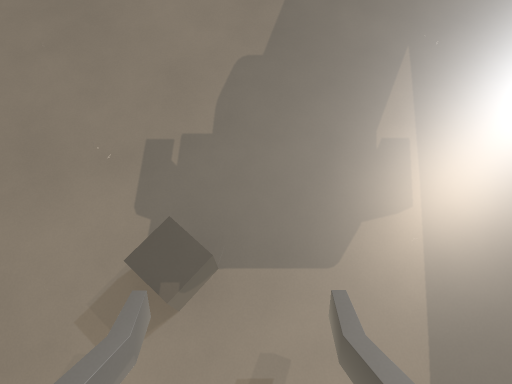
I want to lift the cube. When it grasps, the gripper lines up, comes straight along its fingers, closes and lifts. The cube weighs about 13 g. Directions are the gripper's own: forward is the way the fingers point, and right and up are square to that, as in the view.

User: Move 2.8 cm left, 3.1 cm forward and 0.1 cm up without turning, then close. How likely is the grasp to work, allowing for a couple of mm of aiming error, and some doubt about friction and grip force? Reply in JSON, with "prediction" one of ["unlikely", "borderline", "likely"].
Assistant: {"prediction": "likely"}

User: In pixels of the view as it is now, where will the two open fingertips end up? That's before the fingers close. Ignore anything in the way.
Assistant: [100, 251] and [252, 250]

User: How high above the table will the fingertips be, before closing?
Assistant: 1.0 cm
